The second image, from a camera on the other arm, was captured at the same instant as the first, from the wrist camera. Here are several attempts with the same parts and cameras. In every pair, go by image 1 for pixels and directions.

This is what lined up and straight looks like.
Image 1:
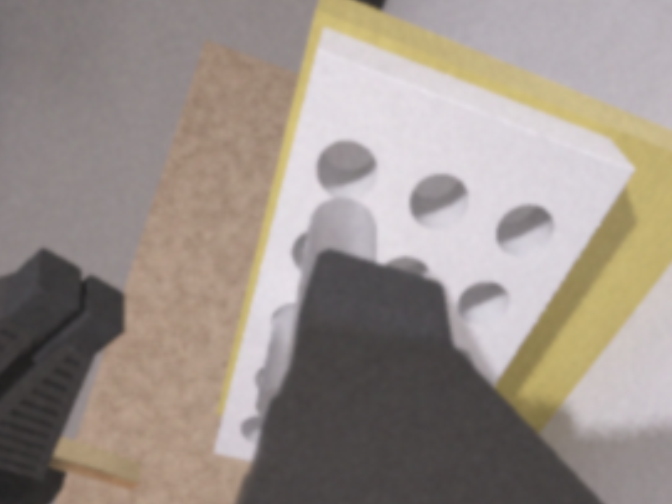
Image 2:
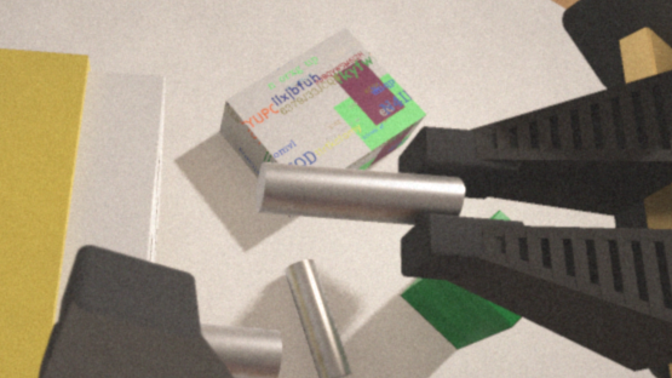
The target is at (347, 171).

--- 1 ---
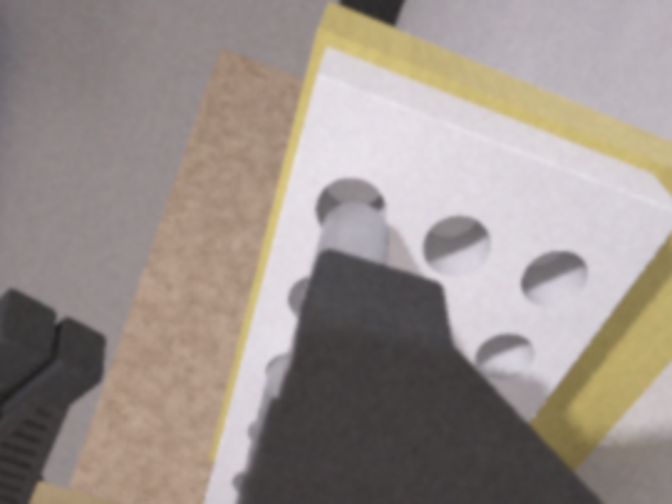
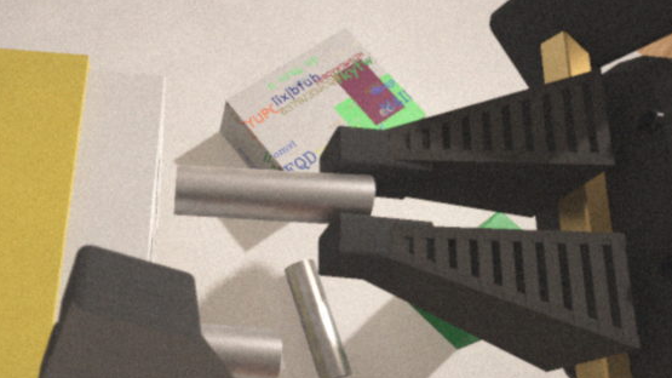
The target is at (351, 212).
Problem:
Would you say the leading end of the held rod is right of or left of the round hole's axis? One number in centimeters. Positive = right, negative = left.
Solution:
0.12
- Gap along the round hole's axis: 0.46 cm

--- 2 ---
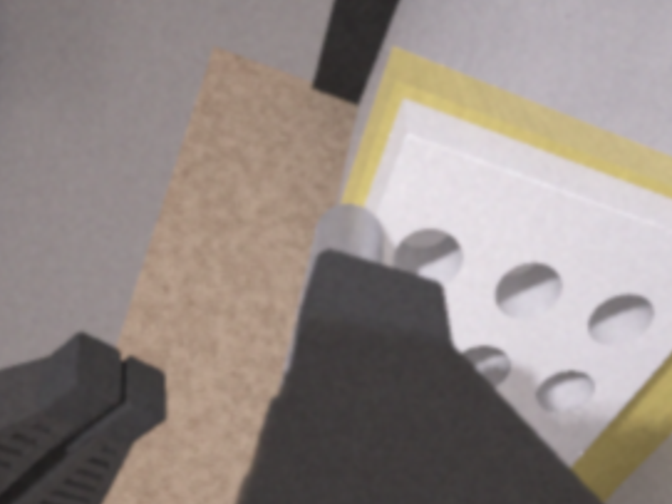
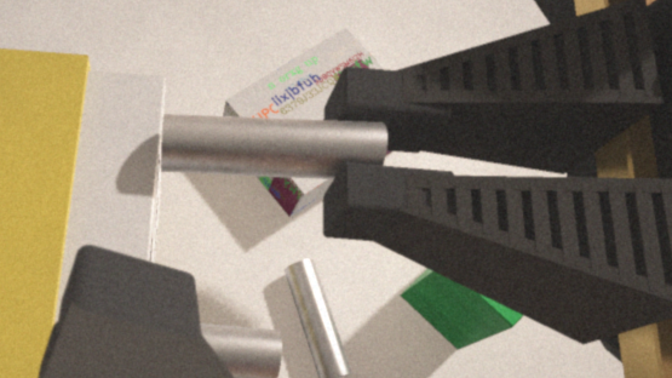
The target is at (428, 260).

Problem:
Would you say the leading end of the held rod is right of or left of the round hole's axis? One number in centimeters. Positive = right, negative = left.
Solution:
-1.40
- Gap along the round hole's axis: 0.07 cm
